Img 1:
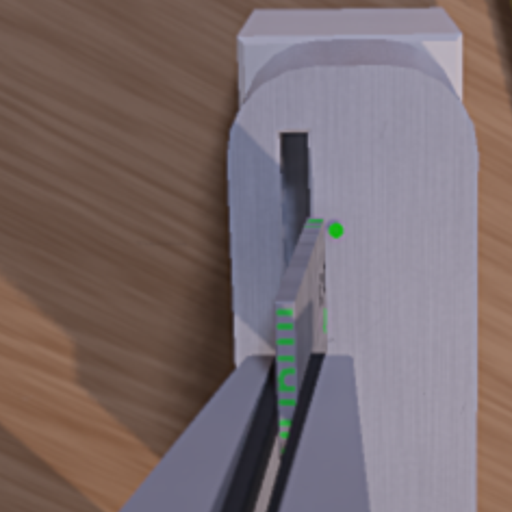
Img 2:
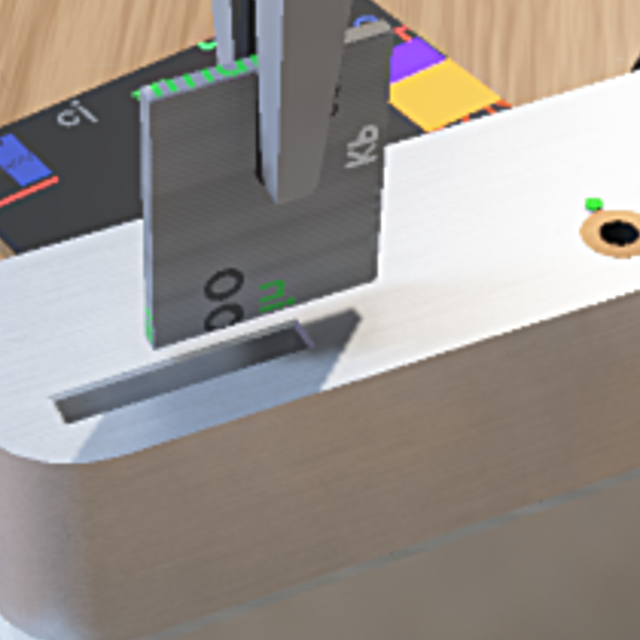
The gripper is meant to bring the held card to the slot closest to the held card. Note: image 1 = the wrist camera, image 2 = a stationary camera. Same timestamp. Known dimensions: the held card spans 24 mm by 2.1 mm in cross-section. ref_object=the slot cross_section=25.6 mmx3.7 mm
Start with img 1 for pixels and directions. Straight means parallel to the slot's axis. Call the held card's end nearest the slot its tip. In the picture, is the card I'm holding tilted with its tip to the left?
No
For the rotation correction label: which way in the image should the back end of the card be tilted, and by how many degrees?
Right, 5°
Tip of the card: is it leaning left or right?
Right.
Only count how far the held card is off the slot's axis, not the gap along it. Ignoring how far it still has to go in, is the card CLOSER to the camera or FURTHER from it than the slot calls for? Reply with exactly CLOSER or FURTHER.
FURTHER
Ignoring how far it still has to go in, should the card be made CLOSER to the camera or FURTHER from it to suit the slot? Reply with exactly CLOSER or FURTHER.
CLOSER
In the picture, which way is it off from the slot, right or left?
right
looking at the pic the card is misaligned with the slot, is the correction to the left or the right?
to the left
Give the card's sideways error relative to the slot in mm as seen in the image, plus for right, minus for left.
+3.7 mm
